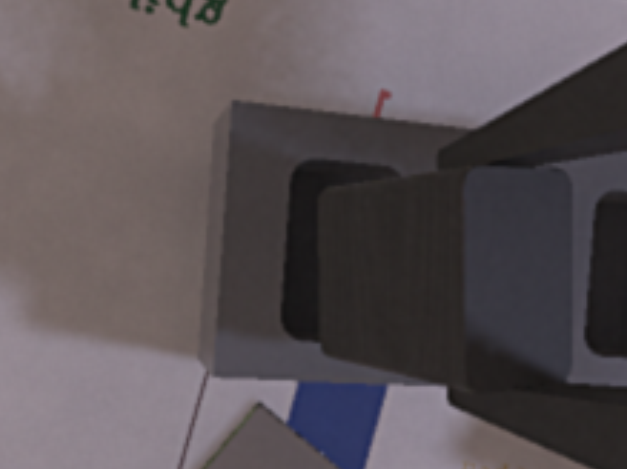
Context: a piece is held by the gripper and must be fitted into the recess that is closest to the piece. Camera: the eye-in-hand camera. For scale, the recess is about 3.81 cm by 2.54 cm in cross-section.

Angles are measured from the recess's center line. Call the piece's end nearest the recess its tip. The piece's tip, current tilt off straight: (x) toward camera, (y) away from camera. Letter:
x
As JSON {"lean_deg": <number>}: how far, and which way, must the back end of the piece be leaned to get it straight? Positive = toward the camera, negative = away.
{"lean_deg": 12}
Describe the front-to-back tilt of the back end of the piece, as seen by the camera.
Leaning away from the camera
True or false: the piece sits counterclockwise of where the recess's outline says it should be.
True.
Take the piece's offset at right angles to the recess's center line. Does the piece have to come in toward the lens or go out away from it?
in
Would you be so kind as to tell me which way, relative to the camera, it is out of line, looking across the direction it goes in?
Away from the camera
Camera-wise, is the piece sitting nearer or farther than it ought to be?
farther
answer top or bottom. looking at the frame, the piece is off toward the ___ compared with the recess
bottom
